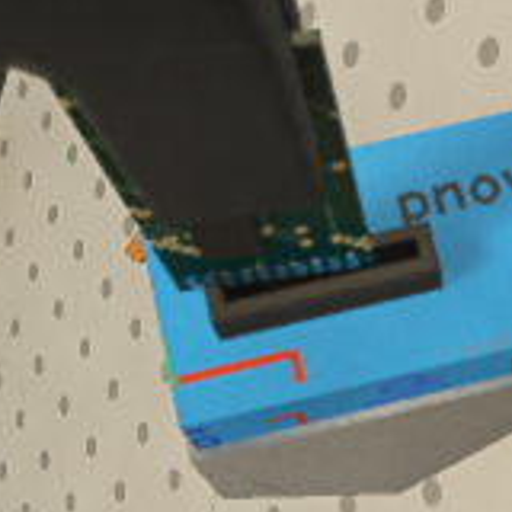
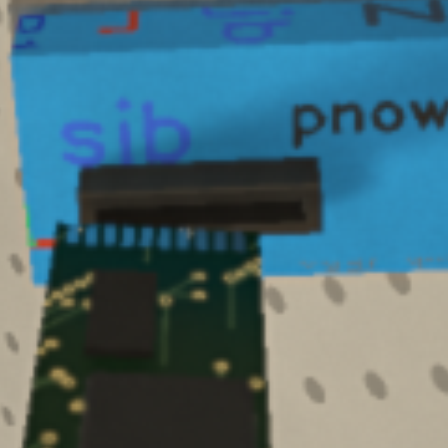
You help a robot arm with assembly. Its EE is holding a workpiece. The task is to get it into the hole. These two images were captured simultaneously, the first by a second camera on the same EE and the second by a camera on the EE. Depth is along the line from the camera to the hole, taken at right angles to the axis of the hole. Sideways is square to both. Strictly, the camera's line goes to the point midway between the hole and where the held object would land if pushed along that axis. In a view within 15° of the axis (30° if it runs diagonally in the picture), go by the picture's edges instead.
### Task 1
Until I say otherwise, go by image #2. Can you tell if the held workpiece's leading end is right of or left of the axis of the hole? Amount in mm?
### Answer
5 mm left
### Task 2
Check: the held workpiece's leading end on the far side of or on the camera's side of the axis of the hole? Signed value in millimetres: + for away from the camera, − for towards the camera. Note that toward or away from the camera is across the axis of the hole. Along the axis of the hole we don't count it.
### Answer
1
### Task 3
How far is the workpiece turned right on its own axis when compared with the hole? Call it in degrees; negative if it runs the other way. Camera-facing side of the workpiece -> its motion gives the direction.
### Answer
6
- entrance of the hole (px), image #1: x=320, y=270
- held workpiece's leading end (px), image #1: x=277, y=272
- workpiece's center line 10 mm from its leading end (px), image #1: x=262, y=237
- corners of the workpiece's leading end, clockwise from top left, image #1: x=178, y=279, x=373, y=253, x=375, y=265, x=180, y=292
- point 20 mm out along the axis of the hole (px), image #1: x=294, y=196
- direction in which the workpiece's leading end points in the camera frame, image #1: [0.00, 0.26, 0.97]
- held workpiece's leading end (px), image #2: x=157, y=232
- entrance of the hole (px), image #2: x=200, y=215
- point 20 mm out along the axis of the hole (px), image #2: x=199, y=326
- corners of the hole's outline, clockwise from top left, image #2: x=94, y=208, x=305, y=200, x=306, y=222, x=96, y=230
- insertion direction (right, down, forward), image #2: [0.01, -0.34, 0.94]
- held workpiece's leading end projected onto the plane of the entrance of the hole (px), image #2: x=158, y=218
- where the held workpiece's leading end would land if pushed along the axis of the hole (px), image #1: x=281, y=281
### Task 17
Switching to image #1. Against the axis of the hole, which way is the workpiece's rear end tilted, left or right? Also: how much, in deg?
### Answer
0 degrees
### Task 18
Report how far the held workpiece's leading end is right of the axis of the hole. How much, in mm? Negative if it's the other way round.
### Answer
-5
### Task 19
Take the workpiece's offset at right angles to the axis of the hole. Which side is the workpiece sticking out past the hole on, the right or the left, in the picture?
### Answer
left
